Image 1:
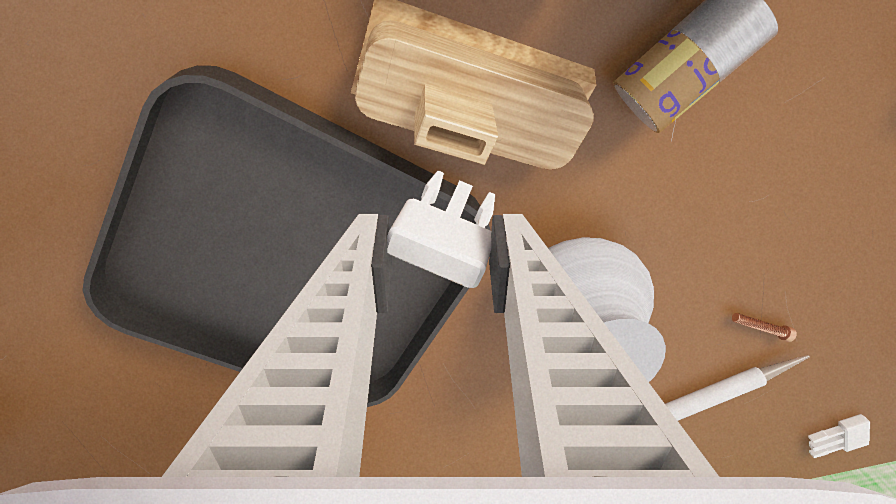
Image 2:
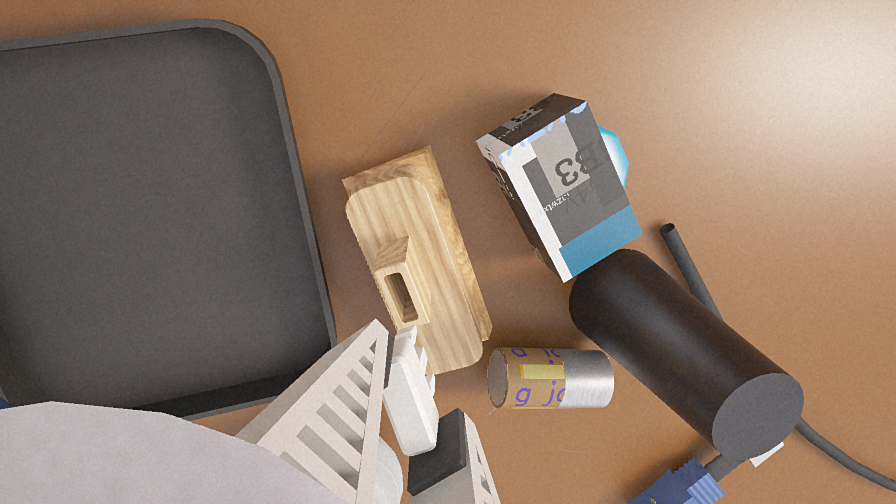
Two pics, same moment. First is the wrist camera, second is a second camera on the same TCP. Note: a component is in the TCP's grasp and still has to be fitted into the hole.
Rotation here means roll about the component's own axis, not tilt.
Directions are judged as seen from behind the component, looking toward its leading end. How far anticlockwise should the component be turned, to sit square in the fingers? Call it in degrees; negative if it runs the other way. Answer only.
18.7

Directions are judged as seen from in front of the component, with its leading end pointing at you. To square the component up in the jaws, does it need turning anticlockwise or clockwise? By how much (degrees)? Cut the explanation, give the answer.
18.7° clockwise
